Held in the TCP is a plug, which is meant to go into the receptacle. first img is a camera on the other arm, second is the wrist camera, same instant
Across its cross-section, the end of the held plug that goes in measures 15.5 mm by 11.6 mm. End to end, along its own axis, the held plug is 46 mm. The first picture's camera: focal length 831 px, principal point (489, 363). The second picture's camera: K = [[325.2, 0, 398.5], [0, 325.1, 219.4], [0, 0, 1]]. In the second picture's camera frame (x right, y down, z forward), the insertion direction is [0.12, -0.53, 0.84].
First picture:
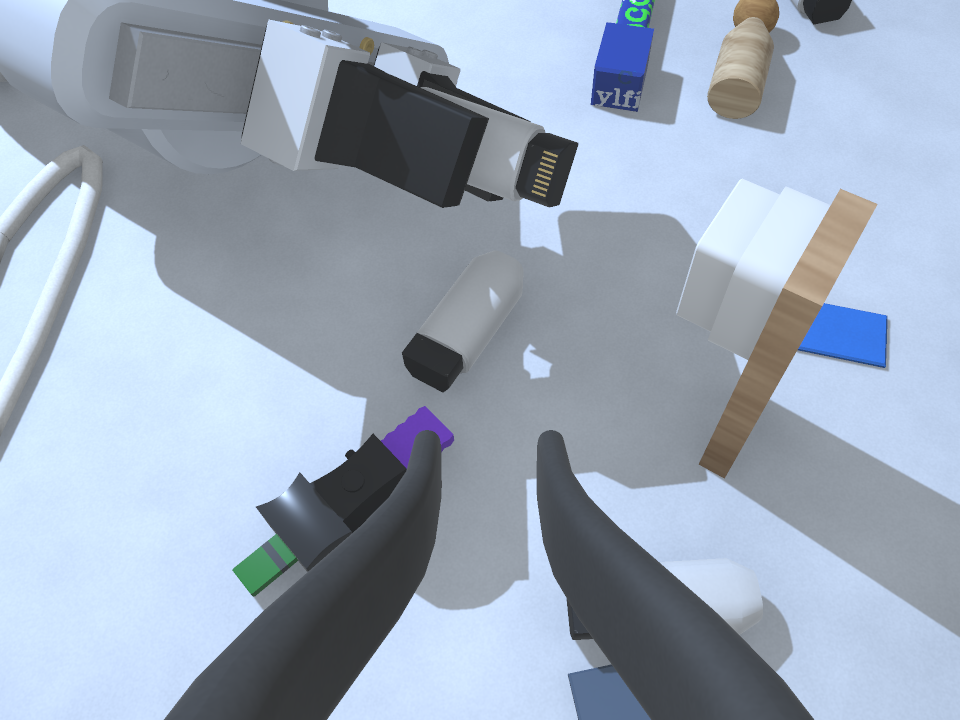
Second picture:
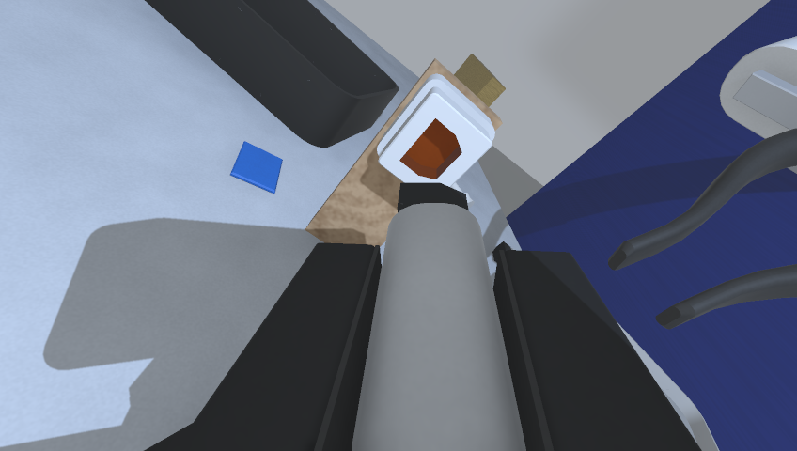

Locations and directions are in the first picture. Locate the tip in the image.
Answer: (561, 175)
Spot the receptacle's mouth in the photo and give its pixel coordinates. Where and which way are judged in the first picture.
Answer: (707, 248)
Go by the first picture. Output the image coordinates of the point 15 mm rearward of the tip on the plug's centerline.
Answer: (505, 155)
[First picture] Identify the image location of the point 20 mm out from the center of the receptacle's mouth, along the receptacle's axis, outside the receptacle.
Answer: (627, 212)
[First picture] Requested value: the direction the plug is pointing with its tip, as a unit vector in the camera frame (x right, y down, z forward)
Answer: [0.88, 0.38, -0.29]
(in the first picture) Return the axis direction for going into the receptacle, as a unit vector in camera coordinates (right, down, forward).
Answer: [0.84, 0.46, -0.29]
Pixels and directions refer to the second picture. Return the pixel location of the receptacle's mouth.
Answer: (433, 153)
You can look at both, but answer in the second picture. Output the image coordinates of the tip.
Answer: (432, 217)
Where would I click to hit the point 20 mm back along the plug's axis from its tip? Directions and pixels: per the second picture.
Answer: (434, 300)
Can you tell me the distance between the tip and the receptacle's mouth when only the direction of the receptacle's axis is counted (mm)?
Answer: 37.8
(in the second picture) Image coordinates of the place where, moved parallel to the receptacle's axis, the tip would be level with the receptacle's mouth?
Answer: (436, 148)
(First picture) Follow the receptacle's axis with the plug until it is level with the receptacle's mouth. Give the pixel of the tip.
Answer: (708, 243)
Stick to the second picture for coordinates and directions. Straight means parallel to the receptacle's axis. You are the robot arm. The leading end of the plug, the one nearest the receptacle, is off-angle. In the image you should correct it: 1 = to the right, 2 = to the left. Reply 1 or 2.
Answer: 1
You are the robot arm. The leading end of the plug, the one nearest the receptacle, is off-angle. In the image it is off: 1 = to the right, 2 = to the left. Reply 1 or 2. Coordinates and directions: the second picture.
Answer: 2
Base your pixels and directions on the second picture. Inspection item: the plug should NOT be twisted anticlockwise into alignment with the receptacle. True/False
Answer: True
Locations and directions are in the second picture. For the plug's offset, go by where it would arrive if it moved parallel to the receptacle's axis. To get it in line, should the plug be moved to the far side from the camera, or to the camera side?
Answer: To the far side from the camera, 1.5 mm.
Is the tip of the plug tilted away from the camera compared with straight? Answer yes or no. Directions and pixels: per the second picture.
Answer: no
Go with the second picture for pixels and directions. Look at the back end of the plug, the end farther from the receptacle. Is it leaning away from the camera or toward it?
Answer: Away
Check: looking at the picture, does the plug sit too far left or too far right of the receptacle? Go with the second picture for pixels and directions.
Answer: Too far right
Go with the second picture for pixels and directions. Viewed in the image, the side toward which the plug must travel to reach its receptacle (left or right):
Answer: Left
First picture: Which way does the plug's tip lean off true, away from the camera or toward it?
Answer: Away
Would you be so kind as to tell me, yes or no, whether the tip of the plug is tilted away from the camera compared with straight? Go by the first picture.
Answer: Yes
